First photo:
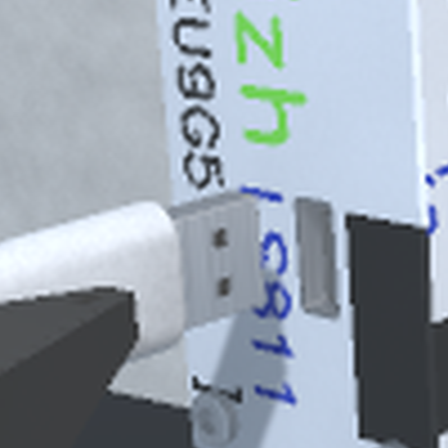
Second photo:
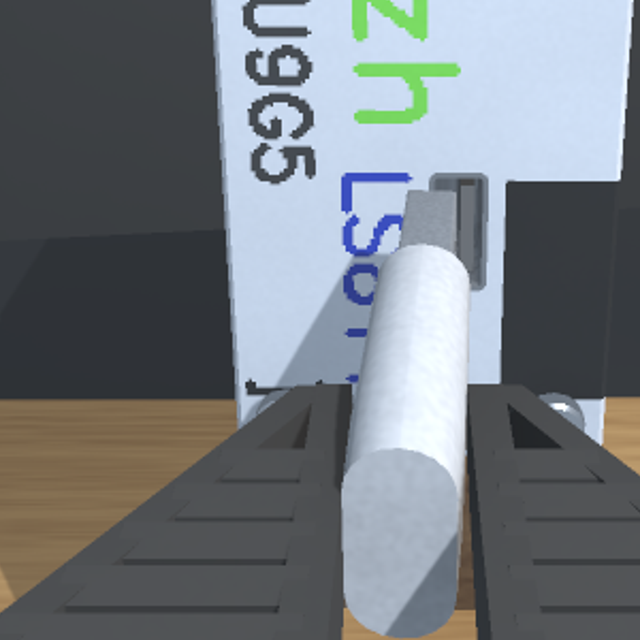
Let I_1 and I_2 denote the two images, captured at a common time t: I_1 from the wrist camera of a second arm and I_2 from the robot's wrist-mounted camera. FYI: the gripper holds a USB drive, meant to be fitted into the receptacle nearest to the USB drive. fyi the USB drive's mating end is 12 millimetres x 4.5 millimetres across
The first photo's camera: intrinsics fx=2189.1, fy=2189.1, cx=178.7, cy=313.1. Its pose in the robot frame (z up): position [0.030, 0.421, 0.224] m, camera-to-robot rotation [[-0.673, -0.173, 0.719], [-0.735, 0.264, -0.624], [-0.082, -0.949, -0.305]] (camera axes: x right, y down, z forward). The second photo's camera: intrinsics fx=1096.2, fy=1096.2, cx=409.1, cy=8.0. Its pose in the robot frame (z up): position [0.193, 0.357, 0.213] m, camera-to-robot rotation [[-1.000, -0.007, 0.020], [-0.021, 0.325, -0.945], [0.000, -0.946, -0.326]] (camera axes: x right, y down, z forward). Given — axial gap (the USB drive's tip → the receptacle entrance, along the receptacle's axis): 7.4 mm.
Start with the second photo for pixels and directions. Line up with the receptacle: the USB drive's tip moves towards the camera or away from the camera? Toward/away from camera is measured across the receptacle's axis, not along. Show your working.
The second photo: tip at (431, 247), receptacle at (458, 233)
The first photo: tip at (249, 246), receptacle at (317, 258)
Let g be the gap along the axis, d the offset away from the second photo's camera, and s the offset to the right in the second photo
s ≈ -2.5 mm
In the second photo it looks 1.2 mm out along the axis: 0.51 g + 0.86 d + 0.02 s = 1.2
In the first photo it looks 6.3 mm out along the axis: 0.74 g + 0.24 d - 0.63 s = 6.3
Solving: g = 7.3 mm, d = -2.9 mm
Answer: Away

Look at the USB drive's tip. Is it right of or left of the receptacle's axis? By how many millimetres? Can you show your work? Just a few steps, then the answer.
Tip at (431, 247), receptacle at (458, 233)
Gap along the axis ≈ 7.4 mm
Pushed straight in, it lands at (431, 207)
Its miss has a component of 25.8 px left
Scale that way ≈ 10.12 px/mm
Offset = 25.8 / 10.12 = 2.5 mm
Answer: 2.5 mm left

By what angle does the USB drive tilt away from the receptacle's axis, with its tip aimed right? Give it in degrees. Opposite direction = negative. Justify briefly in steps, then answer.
Tip at (431, 247)
30 mm back along its center line: (406, 487)
If it were straight, that would be at (430, 488)
The difference has a component of 24.8 px left
At about 15.1 px/mm, that's 24.8 / 15.1 = 1.6 mm
Its rear end leans asin(1.6 / 30) = 3° that way, so its tip points right
Answer: 3

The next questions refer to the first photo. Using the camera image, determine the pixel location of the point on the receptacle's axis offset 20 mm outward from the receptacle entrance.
(180, 307)

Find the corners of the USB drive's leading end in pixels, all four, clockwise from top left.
(231, 188), (259, 194), (267, 304), (239, 296)

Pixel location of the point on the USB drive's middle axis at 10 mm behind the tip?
(176, 269)

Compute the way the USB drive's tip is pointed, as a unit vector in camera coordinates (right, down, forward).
[0.77, -0.25, 0.58]

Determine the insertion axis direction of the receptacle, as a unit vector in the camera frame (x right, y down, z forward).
[0.74, -0.26, 0.62]

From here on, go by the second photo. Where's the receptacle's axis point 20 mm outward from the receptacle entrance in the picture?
(463, 359)

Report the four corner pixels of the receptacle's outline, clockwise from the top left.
(434, 177), (483, 177), (480, 286), (433, 286)

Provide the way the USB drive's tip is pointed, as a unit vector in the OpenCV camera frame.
[0.08, -0.32, 0.94]

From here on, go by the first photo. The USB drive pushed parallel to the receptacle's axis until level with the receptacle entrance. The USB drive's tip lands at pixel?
(298, 229)
